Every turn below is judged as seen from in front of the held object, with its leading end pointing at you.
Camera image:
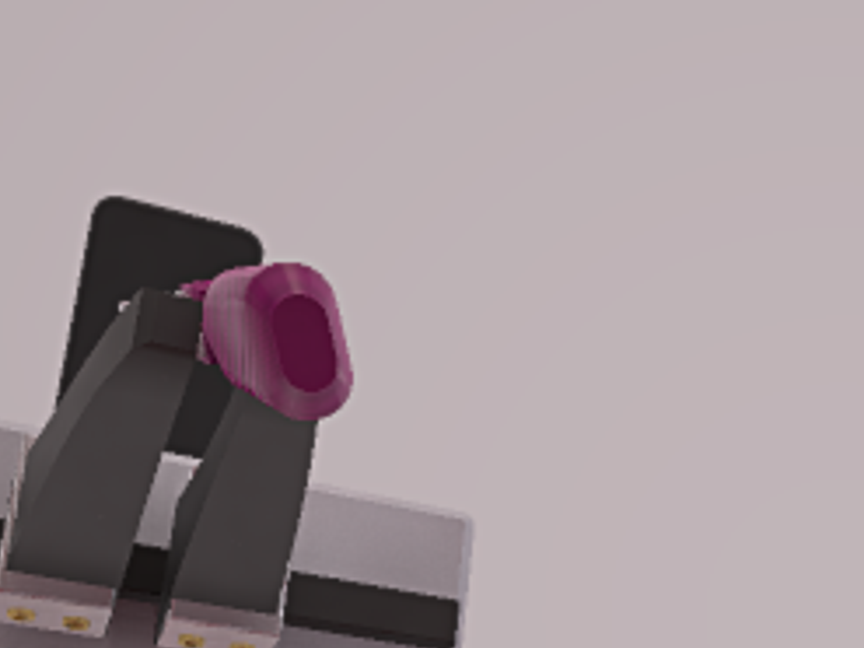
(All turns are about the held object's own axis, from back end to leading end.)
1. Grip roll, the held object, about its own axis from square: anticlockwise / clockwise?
anticlockwise
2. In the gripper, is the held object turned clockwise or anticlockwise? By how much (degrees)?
24.1° anticlockwise
